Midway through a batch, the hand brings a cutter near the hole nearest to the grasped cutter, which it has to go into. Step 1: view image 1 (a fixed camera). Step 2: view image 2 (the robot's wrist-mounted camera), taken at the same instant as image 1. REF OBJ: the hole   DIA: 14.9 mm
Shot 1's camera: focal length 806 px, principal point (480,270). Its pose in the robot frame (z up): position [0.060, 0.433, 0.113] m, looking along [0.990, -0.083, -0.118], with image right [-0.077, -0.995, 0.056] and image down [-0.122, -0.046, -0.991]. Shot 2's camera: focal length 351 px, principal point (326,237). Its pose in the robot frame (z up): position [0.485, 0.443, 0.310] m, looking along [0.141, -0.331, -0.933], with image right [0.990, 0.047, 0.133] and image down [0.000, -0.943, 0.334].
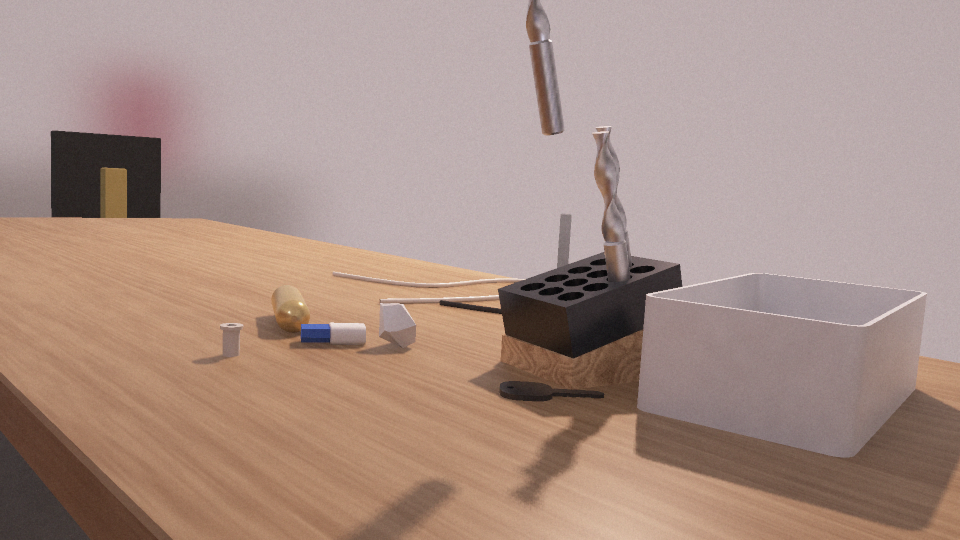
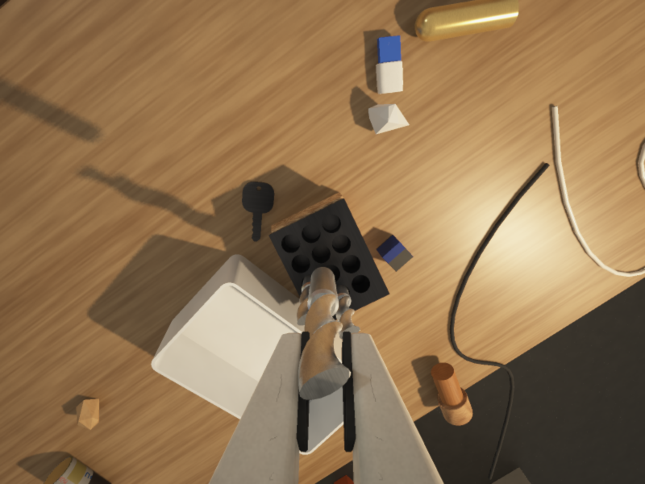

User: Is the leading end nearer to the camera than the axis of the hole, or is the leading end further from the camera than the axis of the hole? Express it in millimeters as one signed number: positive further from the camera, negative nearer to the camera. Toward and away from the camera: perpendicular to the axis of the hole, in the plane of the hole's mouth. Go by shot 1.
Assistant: 0.4

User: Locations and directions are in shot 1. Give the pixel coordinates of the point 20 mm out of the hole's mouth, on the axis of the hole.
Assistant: (570,249)

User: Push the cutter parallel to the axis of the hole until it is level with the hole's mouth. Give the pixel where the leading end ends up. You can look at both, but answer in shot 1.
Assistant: (575,282)

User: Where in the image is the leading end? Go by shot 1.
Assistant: (553,133)

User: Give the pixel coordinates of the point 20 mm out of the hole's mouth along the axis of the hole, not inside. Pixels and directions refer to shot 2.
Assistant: (321,258)

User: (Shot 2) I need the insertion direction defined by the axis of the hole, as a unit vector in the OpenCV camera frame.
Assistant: [-0.02, -0.10, 0.99]

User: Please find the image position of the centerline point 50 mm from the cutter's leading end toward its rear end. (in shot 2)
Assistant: (323,304)

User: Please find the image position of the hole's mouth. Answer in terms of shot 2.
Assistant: (321,253)

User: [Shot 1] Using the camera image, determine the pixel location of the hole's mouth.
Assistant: (575,282)

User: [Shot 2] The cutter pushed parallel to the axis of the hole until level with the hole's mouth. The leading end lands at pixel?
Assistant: (321,253)

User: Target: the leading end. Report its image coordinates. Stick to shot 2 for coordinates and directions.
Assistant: (322,278)

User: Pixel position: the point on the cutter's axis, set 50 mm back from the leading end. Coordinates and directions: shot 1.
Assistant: (540,41)
